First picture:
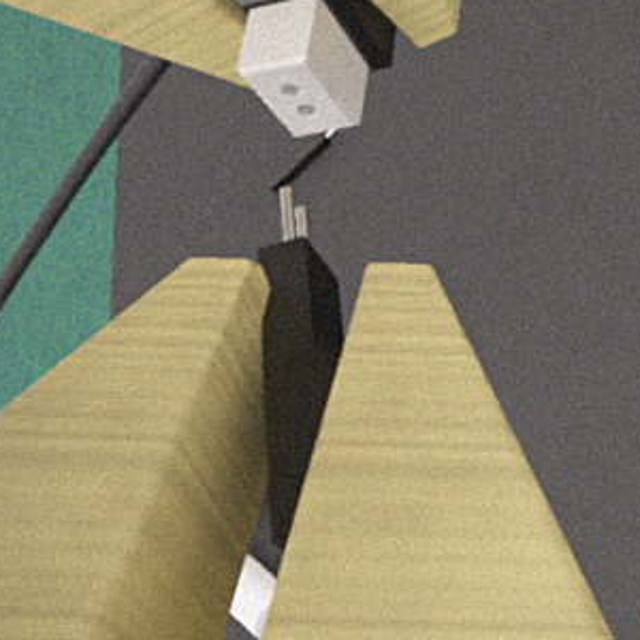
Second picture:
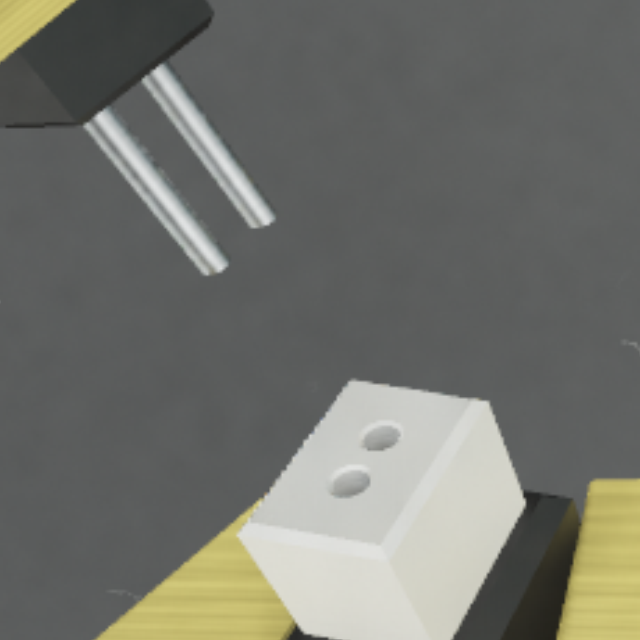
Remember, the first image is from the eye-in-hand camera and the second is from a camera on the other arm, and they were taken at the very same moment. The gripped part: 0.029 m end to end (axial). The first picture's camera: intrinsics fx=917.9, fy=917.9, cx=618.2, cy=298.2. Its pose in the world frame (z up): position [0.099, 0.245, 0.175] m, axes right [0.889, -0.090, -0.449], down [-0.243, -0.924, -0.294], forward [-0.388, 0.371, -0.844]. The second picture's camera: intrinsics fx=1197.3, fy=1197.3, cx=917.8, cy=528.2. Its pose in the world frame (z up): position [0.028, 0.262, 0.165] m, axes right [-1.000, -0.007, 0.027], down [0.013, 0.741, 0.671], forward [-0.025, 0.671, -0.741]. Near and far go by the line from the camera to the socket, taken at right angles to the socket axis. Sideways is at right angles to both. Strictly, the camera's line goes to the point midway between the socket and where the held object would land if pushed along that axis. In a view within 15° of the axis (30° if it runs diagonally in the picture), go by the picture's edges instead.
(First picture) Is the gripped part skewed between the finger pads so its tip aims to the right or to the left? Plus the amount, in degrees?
left, 16°
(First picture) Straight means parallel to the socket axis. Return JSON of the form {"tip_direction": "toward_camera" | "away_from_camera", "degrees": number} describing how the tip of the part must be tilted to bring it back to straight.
{"tip_direction": "toward_camera", "degrees": 8}
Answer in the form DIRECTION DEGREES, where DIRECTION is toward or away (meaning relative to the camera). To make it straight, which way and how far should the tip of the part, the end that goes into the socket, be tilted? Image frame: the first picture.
toward 8
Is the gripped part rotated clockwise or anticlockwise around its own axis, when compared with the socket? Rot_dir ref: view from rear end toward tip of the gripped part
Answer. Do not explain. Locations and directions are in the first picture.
clockwise
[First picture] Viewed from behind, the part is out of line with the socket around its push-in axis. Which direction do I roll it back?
Counterclockwise
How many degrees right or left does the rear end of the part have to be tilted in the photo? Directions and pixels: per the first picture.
10° left.
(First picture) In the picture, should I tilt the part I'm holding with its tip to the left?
No
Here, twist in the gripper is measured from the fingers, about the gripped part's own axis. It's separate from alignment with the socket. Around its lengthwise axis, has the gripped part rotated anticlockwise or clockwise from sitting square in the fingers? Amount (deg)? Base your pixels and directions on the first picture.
anticlockwise, 9°
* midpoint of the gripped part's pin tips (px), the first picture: [294, 200]
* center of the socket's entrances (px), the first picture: [299, 101]
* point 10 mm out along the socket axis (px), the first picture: [281, 198]
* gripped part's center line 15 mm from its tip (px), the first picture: [306, 362]
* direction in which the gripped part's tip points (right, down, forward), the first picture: [-0.24, -0.81, 0.53]
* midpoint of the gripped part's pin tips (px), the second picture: [240, 242]
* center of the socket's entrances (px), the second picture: [365, 457]
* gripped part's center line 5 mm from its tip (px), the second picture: [138, 108]
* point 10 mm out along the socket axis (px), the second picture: [262, 255]
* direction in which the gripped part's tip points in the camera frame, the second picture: [0.22, 0.65, 0.73]
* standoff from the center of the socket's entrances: 10.1 mm
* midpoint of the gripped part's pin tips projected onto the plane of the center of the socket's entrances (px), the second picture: [347, 447]
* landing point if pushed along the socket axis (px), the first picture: [312, 101]
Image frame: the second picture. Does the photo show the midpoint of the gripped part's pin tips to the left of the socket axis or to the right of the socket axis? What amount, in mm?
left, 0.4 mm
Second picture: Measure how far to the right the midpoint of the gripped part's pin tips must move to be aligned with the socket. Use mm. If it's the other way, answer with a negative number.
0.4
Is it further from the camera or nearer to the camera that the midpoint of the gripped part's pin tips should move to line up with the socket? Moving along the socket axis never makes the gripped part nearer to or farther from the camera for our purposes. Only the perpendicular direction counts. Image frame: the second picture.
nearer
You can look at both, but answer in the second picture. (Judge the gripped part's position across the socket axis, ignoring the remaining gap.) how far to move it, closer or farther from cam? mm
closer, 0.9 mm
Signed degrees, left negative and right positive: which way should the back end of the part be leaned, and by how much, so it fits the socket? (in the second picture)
+10°
